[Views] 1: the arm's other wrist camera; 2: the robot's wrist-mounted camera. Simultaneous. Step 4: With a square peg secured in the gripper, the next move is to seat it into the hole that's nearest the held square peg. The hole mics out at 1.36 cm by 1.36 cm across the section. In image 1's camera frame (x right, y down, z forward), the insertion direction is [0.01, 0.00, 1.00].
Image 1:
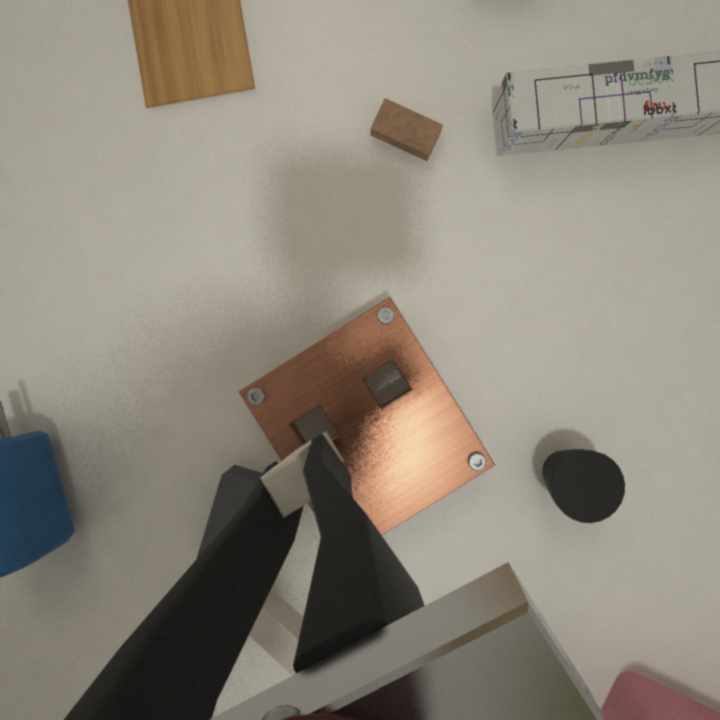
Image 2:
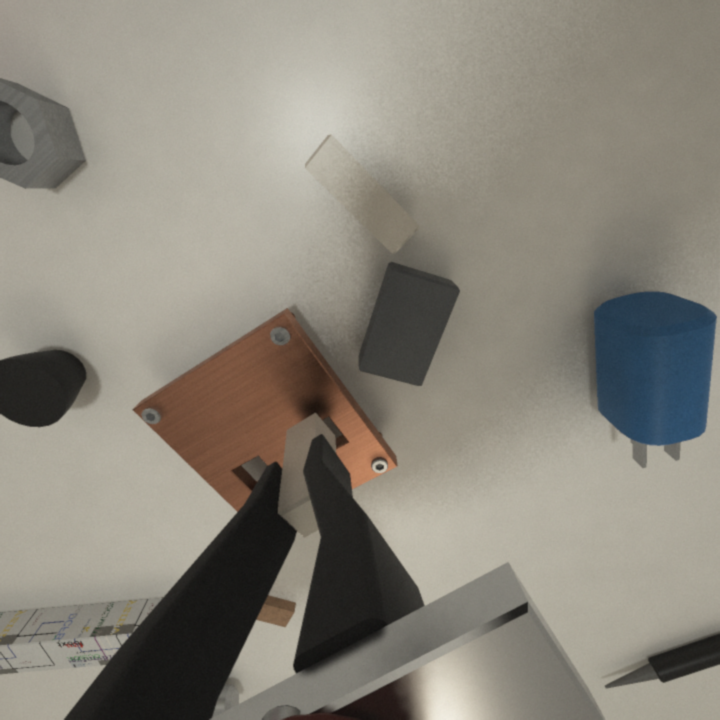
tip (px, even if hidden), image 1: (321, 453)
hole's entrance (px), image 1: (313, 429)
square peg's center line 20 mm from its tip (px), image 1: (307, 468)
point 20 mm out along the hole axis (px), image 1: (304, 441)
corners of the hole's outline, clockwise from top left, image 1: (289, 424), (319, 405), (337, 435), (308, 453)
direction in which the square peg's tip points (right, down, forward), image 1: [0.10, 0.03, 0.99]
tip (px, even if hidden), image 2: (311, 431)
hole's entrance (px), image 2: (323, 437)
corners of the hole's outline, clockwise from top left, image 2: (299, 433), (328, 417), (347, 442), (319, 457)
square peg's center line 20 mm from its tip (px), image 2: (310, 469)
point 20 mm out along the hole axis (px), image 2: (319, 472)
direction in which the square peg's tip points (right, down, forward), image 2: [-0.12, -0.43, 0.90]
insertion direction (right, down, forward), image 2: [-0.03, -0.40, 0.92]
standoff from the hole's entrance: 7 mm
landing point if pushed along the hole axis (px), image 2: (313, 421)
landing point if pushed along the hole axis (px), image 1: (323, 449)
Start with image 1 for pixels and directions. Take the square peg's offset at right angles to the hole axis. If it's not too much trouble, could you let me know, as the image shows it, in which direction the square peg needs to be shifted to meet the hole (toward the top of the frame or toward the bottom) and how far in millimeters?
Toward the top of the frame, 8 mm
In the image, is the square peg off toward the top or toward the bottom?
Bottom
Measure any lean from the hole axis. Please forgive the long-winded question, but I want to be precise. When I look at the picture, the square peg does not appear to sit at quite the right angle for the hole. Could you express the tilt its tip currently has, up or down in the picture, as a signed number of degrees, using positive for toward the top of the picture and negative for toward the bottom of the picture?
-1.8°
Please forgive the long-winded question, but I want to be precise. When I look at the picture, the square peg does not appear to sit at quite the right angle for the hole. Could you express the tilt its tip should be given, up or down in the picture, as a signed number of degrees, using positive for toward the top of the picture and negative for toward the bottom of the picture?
+1.8°
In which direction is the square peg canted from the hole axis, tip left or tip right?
right
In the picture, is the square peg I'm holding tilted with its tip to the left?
No
